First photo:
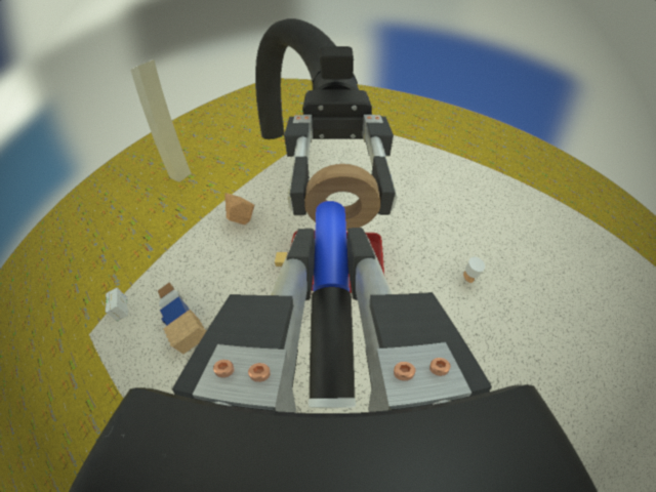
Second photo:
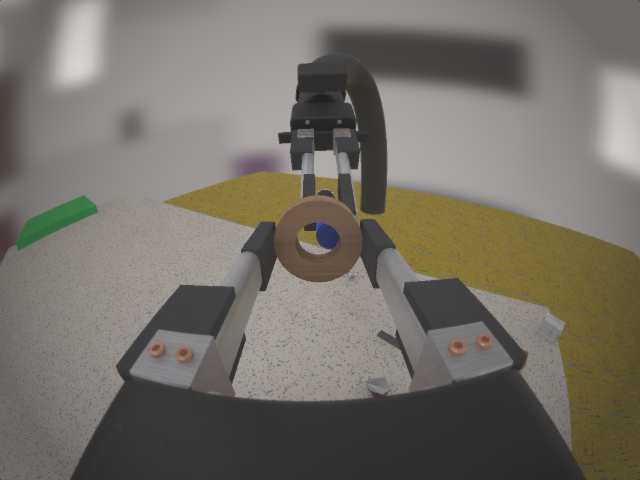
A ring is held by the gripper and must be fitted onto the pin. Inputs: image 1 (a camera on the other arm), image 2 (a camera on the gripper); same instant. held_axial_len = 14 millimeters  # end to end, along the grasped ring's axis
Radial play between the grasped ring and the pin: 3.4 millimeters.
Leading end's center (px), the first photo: x=342, y=206
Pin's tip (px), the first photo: x=330, y=209
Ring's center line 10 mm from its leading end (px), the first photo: x=342, y=196
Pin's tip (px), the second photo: x=331, y=236
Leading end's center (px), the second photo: x=318, y=235
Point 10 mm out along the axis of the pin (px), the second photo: x=332, y=242
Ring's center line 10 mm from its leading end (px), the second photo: x=318, y=241
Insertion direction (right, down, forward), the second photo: [-0.02, -0.36, 0.93]
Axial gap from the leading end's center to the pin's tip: 1.0 mm
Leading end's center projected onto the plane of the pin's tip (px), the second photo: x=318, y=234
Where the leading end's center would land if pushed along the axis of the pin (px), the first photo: x=342, y=207
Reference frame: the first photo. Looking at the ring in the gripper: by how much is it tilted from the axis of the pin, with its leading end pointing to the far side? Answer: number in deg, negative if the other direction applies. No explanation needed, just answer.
-1
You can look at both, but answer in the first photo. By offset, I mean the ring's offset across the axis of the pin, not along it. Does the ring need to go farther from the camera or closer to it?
Farther from the camera, by 1.2 mm.
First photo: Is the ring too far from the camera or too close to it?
Too close to the camera, by 1.2 mm.
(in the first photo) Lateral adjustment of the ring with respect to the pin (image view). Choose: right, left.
Left
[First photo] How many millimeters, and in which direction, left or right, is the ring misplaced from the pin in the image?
8.4 mm, right
